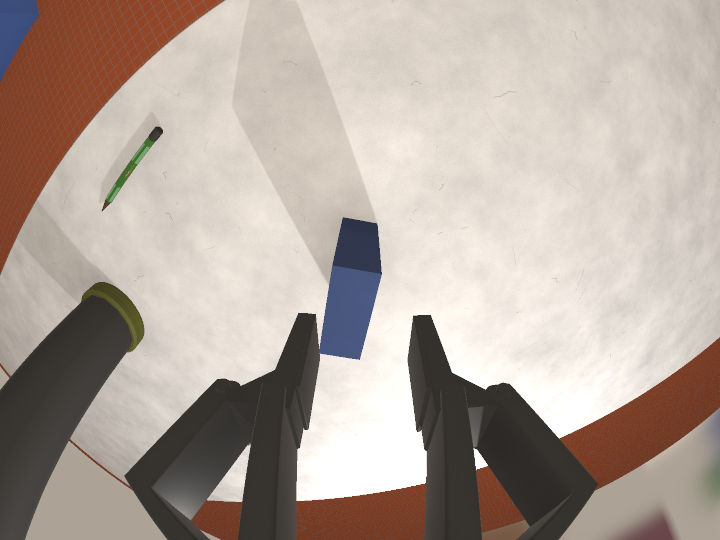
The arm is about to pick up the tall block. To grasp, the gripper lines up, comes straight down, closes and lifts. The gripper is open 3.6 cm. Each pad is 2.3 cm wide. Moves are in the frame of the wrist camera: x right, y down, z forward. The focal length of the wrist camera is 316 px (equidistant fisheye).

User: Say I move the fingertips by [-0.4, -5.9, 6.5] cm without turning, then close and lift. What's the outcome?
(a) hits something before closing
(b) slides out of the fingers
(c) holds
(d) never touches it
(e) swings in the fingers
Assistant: d
